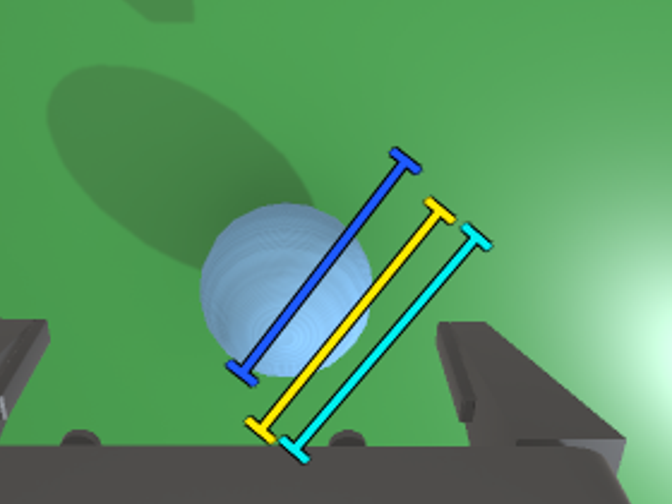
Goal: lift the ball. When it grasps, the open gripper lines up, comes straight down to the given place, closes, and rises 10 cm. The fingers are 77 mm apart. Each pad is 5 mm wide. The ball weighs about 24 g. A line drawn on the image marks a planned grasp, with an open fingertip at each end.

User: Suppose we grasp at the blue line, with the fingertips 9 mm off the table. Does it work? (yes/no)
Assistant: yes
